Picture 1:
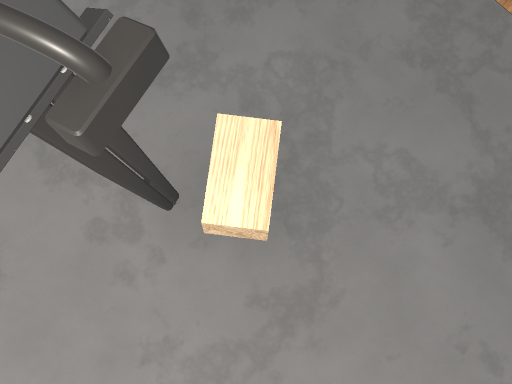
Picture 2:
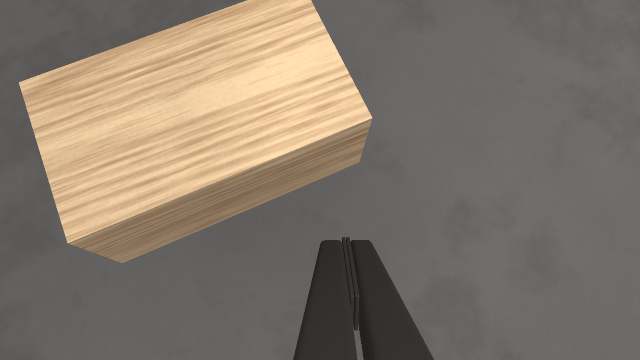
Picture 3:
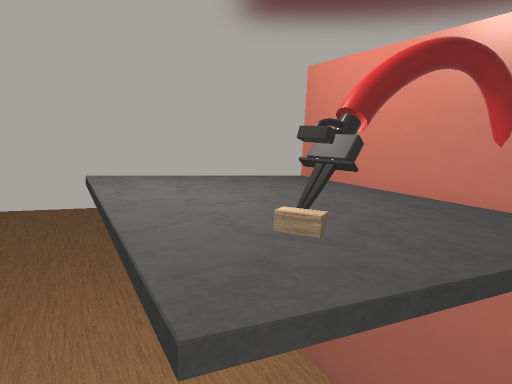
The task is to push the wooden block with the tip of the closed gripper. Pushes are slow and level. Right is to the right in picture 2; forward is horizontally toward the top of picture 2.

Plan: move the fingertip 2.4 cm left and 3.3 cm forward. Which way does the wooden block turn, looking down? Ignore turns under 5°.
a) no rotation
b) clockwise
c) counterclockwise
c
